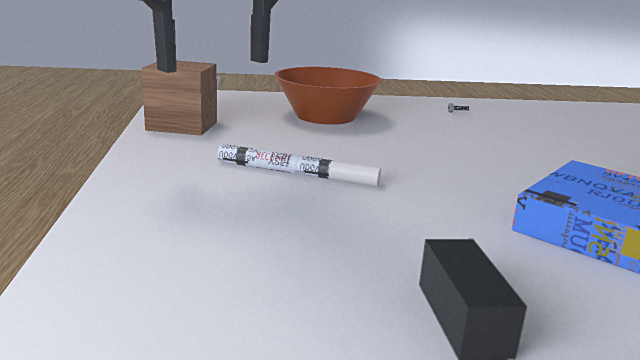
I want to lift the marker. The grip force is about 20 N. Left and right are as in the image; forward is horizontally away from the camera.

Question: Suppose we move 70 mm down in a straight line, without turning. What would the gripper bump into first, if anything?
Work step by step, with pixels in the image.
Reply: Path of the gripper's tip: (216, 65) to (216, 146)
Height above the table: 84 mm to 13 mm
Nothing is in the way.
Answer: Nothing
